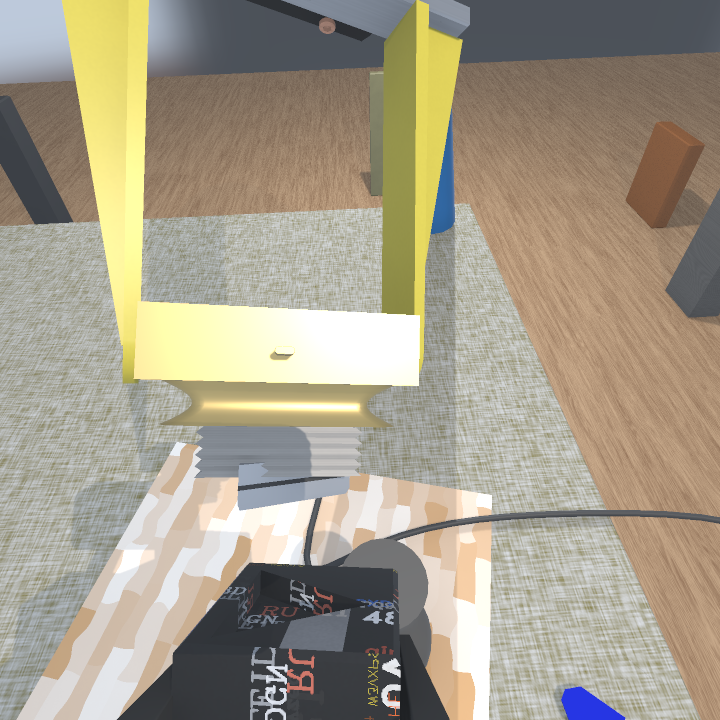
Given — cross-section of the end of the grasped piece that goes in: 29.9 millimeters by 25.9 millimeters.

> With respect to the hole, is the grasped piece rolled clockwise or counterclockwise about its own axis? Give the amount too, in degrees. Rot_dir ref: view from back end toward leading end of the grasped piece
14° counterclockwise
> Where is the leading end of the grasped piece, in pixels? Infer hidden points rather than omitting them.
[278, 494]
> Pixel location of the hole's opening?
[282, 600]
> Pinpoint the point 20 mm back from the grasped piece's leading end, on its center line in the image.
[281, 411]
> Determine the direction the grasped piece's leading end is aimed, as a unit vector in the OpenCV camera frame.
[-0.02, 1.00, -0.06]
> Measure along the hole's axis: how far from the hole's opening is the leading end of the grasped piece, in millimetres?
25.1 mm
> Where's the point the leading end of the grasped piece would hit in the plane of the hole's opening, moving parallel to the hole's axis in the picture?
[275, 601]
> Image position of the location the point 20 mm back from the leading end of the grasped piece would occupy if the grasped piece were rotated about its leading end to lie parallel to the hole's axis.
[281, 411]
